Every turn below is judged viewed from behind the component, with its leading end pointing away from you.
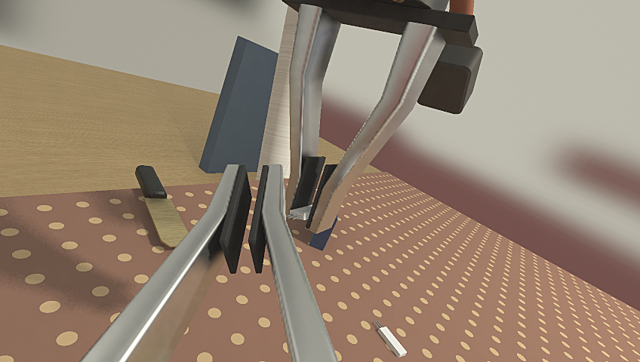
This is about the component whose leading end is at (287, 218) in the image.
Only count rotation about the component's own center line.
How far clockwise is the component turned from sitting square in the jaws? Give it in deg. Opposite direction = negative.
16

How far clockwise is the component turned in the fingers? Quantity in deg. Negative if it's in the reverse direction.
16
